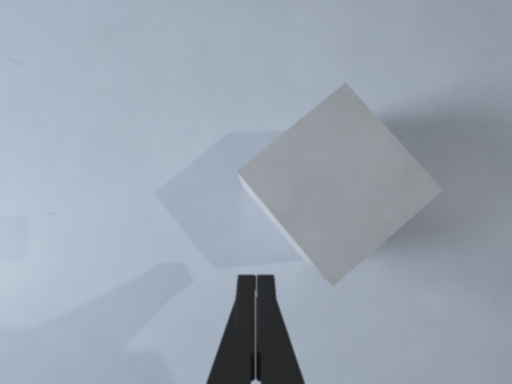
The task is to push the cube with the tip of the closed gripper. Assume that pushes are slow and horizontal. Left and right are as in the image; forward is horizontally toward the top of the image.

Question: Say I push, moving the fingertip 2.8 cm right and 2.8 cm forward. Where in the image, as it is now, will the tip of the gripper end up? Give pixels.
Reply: (328, 212)

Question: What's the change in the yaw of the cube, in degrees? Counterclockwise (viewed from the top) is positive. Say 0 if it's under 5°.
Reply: 15

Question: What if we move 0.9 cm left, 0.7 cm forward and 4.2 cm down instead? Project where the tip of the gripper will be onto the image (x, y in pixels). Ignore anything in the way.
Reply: (239, 251)

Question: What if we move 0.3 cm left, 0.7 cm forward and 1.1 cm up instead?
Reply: (247, 272)
